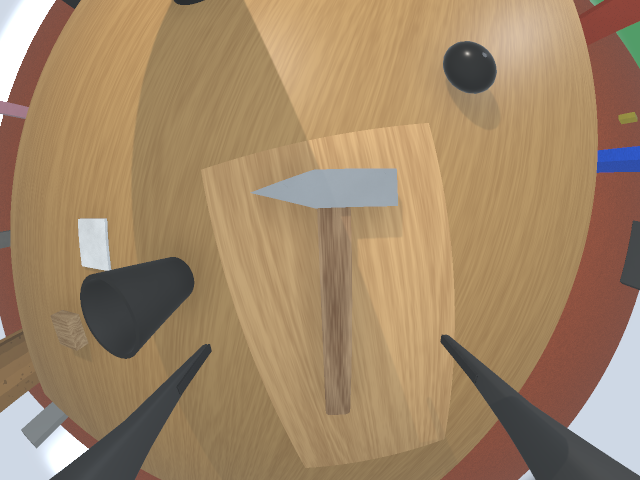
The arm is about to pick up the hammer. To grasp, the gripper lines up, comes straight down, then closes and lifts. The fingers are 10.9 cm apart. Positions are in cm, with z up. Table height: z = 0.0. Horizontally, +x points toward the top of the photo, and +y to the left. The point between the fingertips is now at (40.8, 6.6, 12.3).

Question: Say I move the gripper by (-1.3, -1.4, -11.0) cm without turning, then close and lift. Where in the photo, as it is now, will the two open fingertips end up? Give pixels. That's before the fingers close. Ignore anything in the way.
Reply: (277, 294) and (399, 288)

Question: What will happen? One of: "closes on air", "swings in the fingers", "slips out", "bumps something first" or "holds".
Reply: swings in the fingers

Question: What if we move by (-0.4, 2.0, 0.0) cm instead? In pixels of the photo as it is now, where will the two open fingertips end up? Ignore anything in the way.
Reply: (178, 348) and (400, 349)

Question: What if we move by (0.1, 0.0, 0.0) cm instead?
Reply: (210, 345) and (441, 336)
